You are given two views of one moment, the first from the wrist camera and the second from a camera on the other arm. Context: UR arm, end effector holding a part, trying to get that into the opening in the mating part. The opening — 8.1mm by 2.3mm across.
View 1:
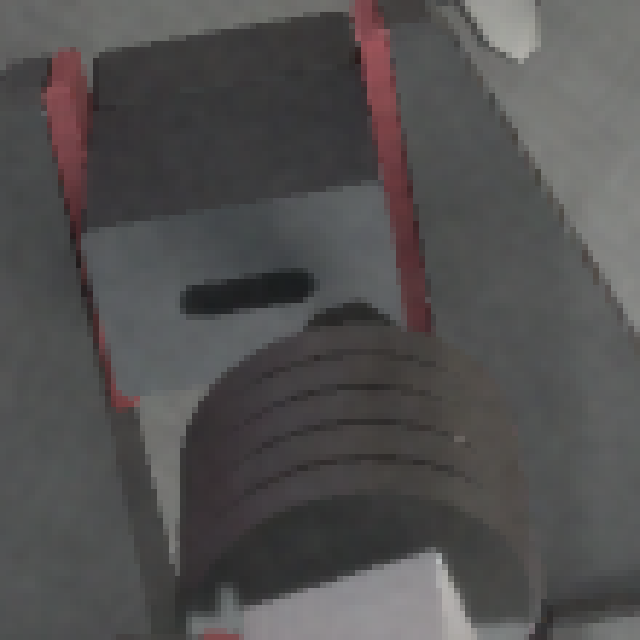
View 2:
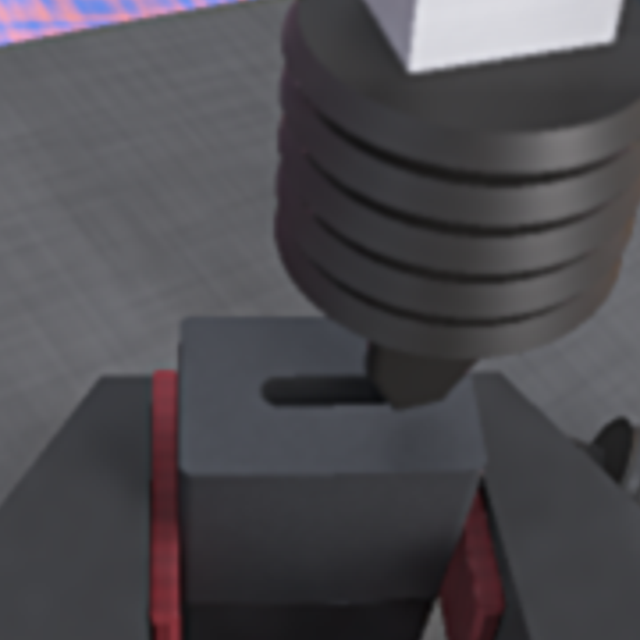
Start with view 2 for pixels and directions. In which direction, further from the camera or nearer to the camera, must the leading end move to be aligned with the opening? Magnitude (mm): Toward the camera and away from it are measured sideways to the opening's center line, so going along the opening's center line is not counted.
further, 0.2 mm
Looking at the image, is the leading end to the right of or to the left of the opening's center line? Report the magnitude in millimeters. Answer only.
right, 5.3 mm
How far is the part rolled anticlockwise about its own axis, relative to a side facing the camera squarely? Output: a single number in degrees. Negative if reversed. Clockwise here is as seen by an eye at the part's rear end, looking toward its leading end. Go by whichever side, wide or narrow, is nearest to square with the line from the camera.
29
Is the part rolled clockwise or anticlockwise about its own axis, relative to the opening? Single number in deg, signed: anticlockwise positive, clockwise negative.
13
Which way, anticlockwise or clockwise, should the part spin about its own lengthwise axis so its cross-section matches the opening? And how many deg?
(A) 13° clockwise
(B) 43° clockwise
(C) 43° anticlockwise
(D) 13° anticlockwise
A
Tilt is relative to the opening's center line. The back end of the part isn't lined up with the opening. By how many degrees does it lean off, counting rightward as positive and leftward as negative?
-2°
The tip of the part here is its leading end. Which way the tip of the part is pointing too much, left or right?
It points too much to the right.
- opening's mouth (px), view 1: [247, 293]
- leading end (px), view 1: [338, 311]
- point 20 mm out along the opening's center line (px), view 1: [260, 505]
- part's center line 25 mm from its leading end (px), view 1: [359, 593]
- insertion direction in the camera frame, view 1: [0.03, -0.55, 0.84]
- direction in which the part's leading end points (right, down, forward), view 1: [0.05, -0.55, 0.83]
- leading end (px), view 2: [417, 401]
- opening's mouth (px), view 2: [328, 390]
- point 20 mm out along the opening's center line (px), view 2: [365, 131]
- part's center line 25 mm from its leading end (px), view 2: [480, 54]
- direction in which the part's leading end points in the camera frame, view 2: [0.03, 0.72, 0.69]
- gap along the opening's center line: 0.9 mm
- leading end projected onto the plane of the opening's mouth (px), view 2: [415, 410]
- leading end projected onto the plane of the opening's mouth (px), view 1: [337, 302]
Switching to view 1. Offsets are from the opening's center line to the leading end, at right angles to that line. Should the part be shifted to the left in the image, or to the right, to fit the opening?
It should be shifted to the left.
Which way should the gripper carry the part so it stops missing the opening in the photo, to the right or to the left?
It should carry it to the left.
